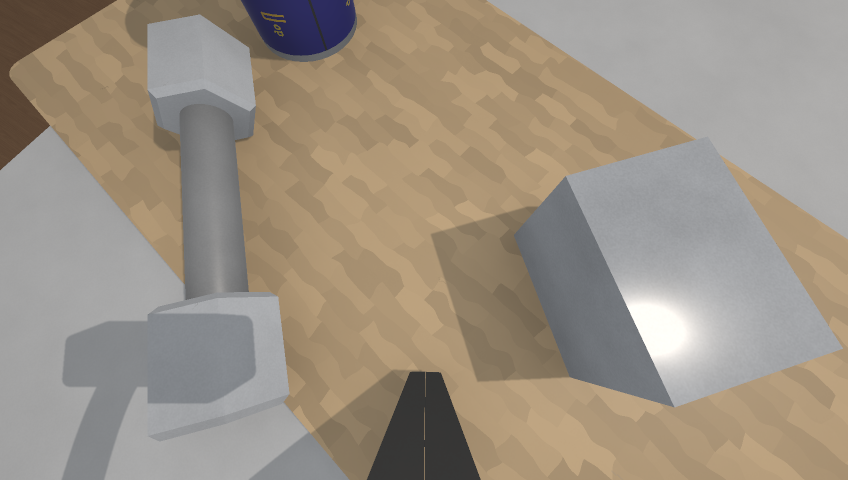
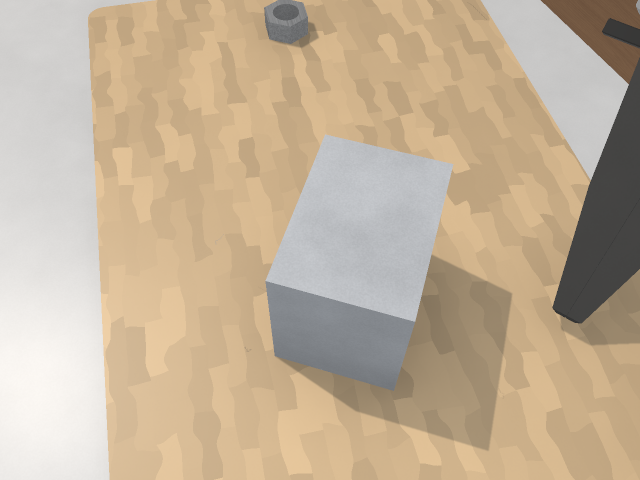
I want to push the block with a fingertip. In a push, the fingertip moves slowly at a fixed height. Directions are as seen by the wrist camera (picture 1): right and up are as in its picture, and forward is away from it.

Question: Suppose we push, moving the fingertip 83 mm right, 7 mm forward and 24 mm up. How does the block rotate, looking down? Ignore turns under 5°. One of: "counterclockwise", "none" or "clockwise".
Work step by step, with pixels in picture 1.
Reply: The push goes from [425, 381] to [598, 325].
In picture 1, it goes mostly right.
The center of mass is at [628, 274]. Projected to the push's height, it's at [596, 284].
The push's line passes below the center of mass.
Pushing right, below the center of mass, turns it counterclockwise.
Answer: counterclockwise

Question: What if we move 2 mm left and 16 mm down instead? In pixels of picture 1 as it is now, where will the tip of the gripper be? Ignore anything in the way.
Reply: [420, 415]

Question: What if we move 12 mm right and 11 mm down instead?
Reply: [450, 404]

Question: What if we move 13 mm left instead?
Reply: [396, 381]
